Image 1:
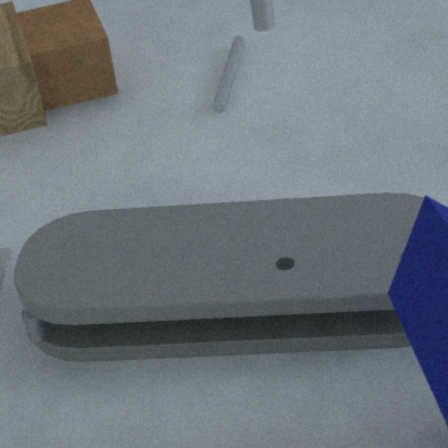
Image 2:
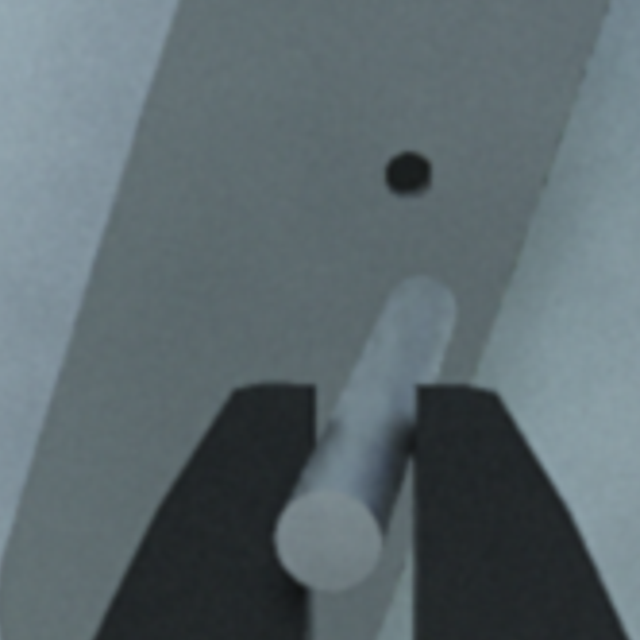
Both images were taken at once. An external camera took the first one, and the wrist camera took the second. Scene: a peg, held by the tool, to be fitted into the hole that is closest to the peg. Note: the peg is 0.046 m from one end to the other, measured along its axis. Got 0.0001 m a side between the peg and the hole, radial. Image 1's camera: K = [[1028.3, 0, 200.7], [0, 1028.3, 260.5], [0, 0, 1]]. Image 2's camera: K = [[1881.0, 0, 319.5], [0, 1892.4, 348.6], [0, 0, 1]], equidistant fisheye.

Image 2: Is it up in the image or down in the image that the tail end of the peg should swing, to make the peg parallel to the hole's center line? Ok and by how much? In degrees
0°
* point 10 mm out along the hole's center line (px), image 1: [282, 232]
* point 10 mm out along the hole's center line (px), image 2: [414, 191]
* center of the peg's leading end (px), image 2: [421, 310]
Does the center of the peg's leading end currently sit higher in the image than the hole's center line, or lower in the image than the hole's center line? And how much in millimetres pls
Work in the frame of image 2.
higher, 0.2 mm
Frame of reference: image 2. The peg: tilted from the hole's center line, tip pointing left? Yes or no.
no
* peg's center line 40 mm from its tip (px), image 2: [346, 497]
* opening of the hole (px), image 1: [284, 263]
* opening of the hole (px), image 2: [408, 175]
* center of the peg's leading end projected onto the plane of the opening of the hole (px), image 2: [386, 173]
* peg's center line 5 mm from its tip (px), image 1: [261, 4]
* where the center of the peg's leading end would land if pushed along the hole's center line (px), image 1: [282, 257]
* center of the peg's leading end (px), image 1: [264, 27]
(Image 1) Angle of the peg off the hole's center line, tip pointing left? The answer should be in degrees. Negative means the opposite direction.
-3
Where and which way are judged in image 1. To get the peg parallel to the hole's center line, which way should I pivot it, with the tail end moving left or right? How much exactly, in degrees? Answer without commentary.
right, 3°
